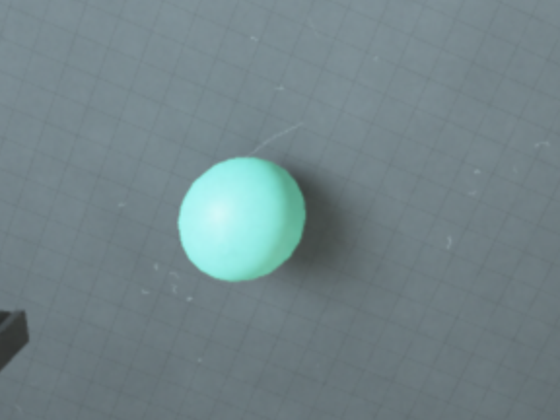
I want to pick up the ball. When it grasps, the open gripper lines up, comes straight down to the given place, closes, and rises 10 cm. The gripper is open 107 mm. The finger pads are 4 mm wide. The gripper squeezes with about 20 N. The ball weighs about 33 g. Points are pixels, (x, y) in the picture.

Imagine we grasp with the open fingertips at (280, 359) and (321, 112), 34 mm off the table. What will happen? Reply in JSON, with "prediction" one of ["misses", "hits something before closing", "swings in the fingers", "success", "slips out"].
{"prediction": "misses"}
